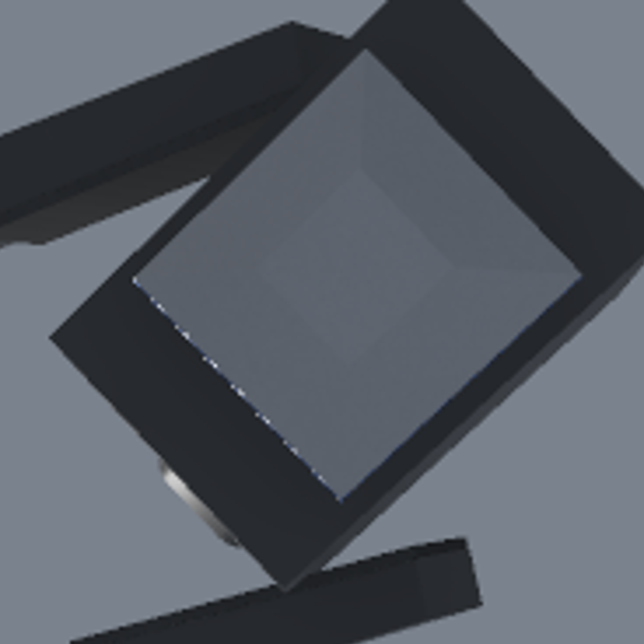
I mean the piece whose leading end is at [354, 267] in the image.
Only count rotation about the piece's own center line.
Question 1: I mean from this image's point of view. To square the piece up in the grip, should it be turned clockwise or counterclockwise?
clockwise
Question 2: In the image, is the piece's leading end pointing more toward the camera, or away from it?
toward
